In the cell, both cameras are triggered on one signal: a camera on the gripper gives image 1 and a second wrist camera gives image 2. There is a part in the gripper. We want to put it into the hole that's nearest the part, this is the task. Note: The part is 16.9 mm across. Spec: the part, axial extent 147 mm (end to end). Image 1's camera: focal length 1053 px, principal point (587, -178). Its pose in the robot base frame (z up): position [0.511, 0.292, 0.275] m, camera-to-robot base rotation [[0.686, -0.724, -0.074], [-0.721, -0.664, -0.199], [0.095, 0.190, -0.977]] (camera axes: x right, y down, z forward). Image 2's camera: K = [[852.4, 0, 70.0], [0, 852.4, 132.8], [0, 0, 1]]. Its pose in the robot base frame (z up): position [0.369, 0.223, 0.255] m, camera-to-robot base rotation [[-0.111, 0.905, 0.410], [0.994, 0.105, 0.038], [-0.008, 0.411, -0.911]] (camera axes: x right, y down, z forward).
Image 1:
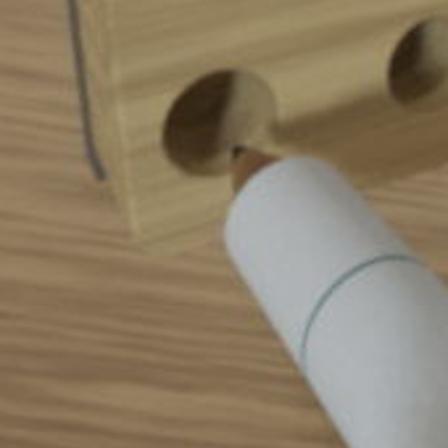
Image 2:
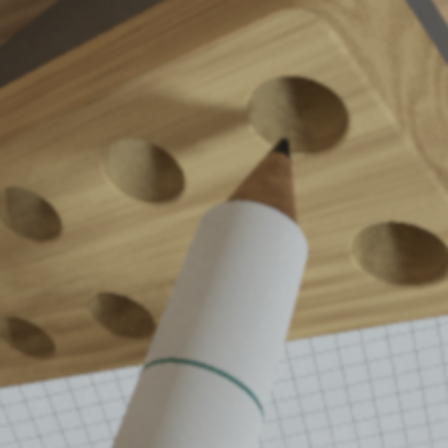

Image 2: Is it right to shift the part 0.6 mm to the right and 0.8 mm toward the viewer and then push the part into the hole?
No. That move goes the wrong way. Shift the part 0.6 mm to the right and 0.8 mm away from the viewer. Then guide it straight in.
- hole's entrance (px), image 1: (223, 125)
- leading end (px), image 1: (237, 150)
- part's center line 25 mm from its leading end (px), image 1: (292, 222)
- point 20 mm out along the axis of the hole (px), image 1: (262, 178)
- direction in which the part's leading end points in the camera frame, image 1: [-0.57, -0.13, 0.81]
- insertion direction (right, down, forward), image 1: [-0.56, -0.15, 0.82]
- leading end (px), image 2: (284, 141)
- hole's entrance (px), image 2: (295, 118)
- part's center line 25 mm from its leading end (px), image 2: (249, 247)
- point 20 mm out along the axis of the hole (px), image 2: (271, 193)
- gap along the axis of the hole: 7.6 mm
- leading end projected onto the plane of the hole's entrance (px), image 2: (293, 113)
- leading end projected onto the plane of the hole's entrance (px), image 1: (223, 131)
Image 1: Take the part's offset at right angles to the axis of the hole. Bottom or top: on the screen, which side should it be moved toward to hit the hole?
top
